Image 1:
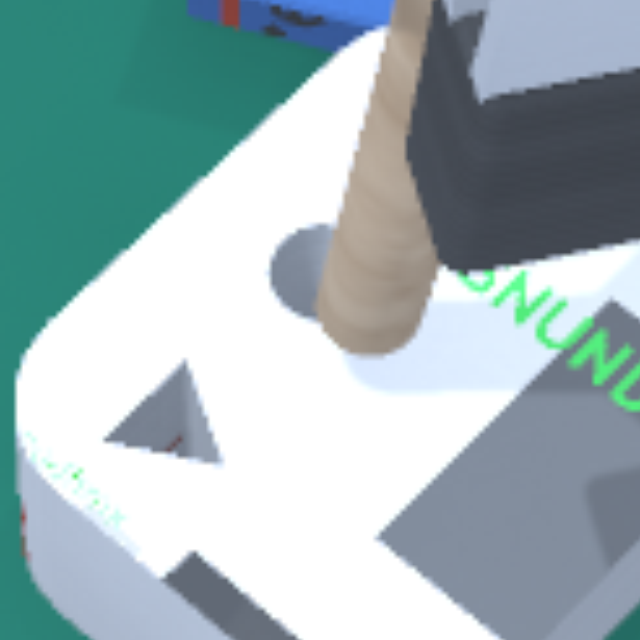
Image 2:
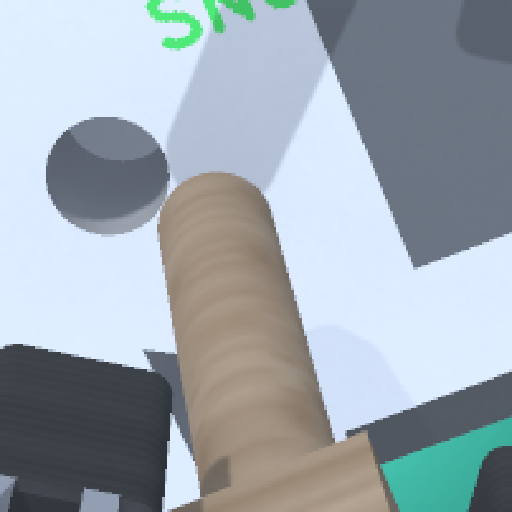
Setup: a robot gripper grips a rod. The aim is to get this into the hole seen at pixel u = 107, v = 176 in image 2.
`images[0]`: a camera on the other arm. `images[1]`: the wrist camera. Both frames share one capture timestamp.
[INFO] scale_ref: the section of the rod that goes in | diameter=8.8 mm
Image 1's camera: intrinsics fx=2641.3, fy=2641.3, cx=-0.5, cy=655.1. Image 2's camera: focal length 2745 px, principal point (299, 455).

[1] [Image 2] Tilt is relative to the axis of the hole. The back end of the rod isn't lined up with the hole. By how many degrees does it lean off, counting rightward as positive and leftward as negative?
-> +6°
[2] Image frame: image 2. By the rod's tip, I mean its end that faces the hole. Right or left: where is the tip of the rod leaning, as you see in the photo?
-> left
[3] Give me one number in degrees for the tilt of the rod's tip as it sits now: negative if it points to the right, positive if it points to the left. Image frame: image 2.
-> +6°
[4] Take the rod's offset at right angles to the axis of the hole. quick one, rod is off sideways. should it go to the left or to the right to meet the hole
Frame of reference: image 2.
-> to the left
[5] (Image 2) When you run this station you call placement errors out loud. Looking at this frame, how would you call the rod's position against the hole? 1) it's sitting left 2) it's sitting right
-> 2
